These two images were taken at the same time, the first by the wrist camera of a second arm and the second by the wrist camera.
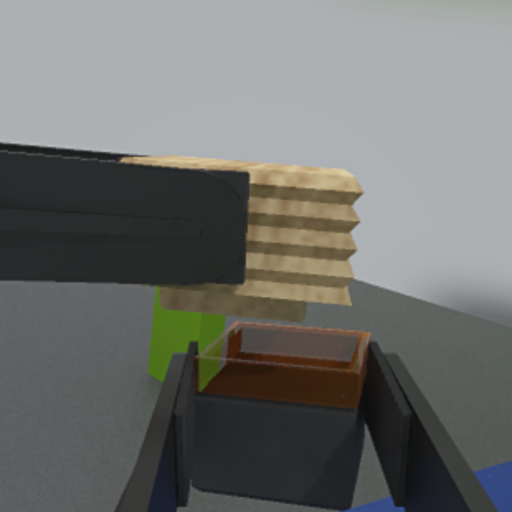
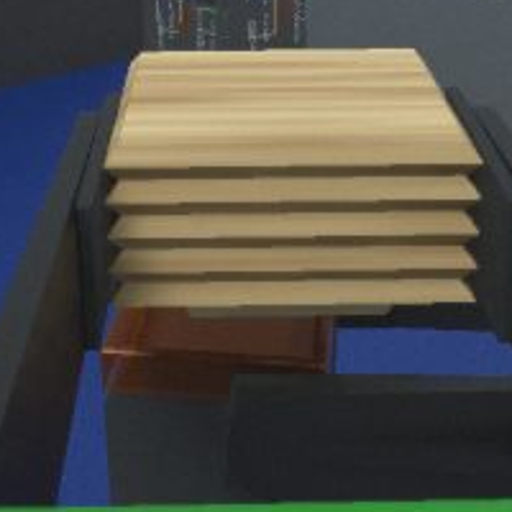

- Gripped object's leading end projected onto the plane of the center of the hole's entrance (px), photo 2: [283, 332]
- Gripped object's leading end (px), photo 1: [238, 301]
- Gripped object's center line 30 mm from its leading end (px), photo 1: [248, 171]
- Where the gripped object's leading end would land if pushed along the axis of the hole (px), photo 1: [237, 351]

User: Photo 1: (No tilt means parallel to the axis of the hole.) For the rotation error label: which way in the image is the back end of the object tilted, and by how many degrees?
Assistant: Right, 3°

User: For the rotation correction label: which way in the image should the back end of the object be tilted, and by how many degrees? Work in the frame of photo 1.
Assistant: Left, 3°

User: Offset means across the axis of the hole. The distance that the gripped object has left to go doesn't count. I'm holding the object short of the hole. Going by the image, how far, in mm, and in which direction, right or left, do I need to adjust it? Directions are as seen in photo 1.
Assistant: 12 mm, right

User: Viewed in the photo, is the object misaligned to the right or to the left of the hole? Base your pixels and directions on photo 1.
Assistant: Left
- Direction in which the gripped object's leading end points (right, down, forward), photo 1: [-0.08, 0.97, 0.21]
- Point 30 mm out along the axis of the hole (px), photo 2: [224, 143]

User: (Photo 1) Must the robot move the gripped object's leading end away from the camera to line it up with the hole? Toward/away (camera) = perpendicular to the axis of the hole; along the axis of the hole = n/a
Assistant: Yes

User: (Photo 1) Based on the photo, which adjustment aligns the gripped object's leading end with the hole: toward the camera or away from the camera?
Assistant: Away
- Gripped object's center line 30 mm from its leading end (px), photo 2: [284, 99]

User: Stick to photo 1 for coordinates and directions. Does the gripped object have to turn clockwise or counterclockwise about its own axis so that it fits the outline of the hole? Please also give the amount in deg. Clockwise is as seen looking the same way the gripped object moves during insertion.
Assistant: Clockwise, 8°
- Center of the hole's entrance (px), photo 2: [228, 294]
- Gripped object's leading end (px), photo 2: [283, 269]
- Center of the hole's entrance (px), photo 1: [288, 343]
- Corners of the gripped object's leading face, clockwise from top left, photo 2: [196, 230], [361, 228], [385, 314], [192, 317]

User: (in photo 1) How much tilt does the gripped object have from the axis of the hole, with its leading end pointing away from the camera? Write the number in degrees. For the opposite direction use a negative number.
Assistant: 1
